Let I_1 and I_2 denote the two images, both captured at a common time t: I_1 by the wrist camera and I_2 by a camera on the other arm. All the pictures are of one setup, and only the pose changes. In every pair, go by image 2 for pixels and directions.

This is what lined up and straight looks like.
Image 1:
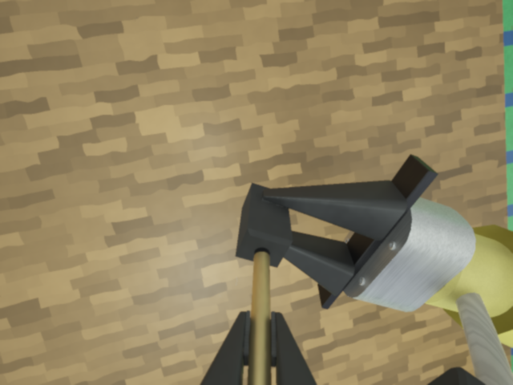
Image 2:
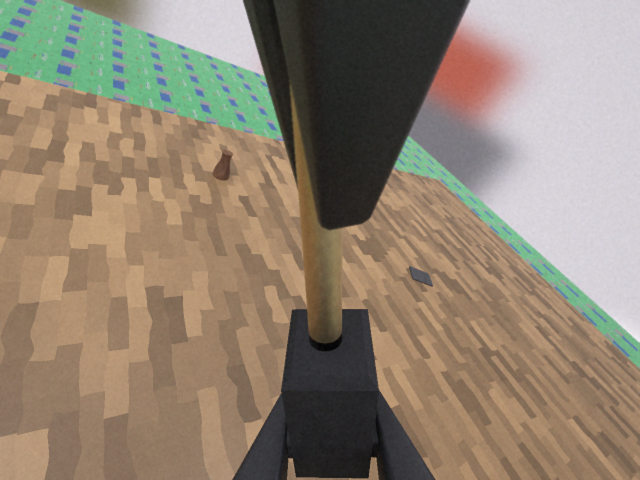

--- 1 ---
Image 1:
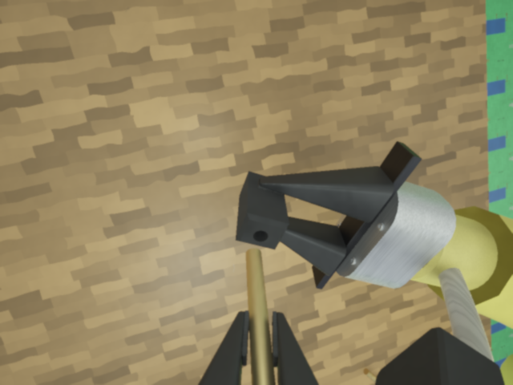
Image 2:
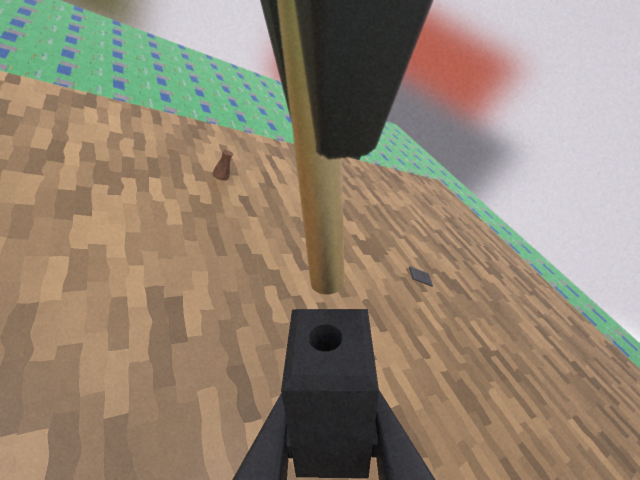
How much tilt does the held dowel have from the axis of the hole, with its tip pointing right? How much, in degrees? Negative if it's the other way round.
2

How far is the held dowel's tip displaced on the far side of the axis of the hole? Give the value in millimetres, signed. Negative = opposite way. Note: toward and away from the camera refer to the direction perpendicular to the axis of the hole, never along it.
4.5
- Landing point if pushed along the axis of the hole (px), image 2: (328, 323)

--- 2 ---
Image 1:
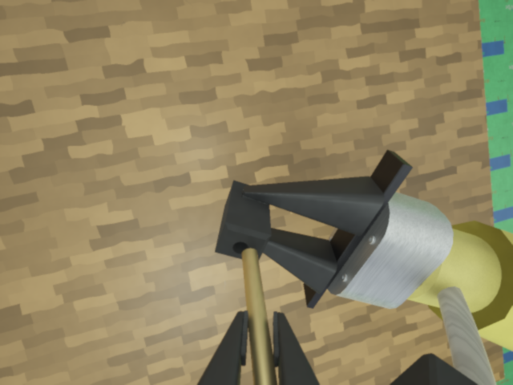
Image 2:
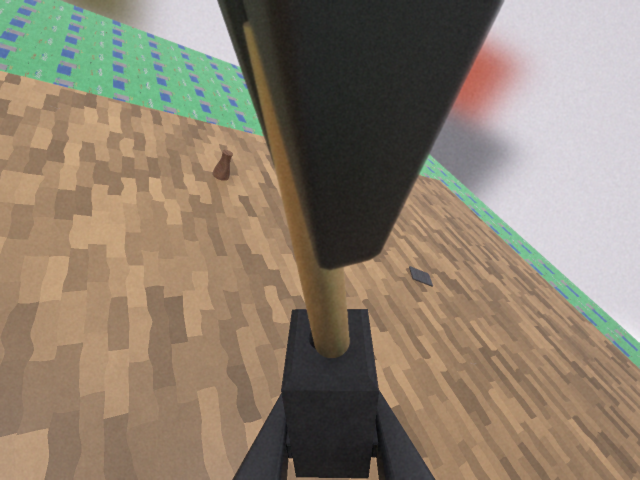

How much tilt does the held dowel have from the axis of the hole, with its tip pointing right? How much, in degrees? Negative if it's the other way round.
4

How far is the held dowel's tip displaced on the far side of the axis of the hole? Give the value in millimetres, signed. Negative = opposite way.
-4.7
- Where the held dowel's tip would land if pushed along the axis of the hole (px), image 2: (332, 352)
